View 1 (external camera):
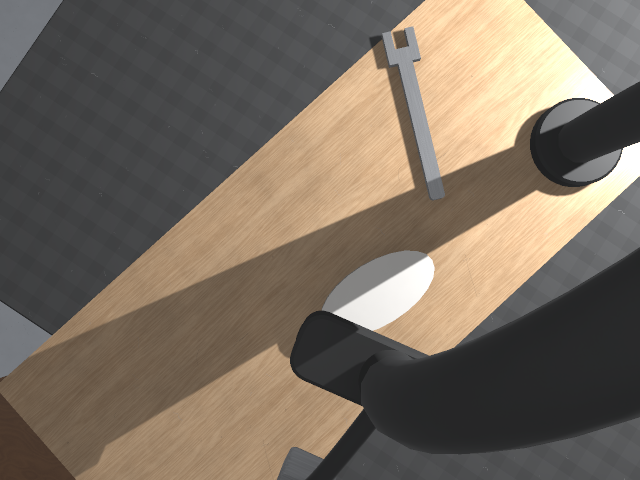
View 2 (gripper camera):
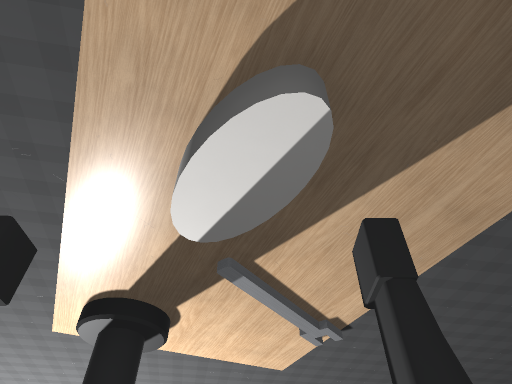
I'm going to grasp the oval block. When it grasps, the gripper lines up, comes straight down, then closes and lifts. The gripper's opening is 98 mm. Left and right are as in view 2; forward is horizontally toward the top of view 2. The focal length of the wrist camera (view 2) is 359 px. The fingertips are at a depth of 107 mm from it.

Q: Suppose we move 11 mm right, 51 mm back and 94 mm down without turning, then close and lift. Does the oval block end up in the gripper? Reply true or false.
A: true

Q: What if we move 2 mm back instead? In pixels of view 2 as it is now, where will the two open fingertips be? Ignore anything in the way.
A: (29, 237) and (355, 239)

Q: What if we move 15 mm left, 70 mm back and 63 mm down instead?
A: (109, 222) and (284, 223)
